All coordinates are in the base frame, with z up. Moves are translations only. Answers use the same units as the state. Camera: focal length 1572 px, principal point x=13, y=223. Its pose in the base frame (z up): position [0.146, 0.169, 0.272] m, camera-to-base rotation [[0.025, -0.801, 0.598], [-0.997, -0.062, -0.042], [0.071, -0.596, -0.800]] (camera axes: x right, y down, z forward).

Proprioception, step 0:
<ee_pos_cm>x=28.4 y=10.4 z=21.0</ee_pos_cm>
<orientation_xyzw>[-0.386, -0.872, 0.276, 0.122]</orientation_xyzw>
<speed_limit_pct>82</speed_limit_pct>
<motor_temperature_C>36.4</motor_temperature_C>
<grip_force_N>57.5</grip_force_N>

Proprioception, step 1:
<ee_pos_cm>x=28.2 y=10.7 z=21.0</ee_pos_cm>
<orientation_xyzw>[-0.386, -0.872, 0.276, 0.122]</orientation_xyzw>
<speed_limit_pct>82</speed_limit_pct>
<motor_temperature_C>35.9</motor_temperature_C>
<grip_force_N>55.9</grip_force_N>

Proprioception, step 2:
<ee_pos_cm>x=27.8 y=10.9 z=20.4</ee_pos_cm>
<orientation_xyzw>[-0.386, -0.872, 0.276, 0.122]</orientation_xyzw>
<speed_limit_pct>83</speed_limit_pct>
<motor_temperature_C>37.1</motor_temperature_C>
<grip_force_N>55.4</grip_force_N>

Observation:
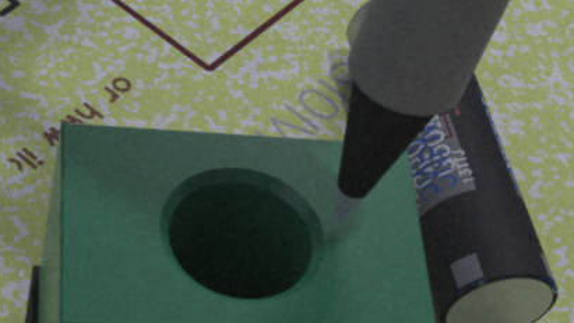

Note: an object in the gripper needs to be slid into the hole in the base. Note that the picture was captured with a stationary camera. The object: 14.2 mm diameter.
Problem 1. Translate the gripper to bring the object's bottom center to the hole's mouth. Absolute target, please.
x=27.6 y=12.2 z=20.3
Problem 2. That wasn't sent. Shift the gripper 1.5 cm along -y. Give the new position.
x=27.8 y=9.4 z=20.4
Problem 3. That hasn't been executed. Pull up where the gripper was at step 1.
x=28.2 y=10.7 z=21.0
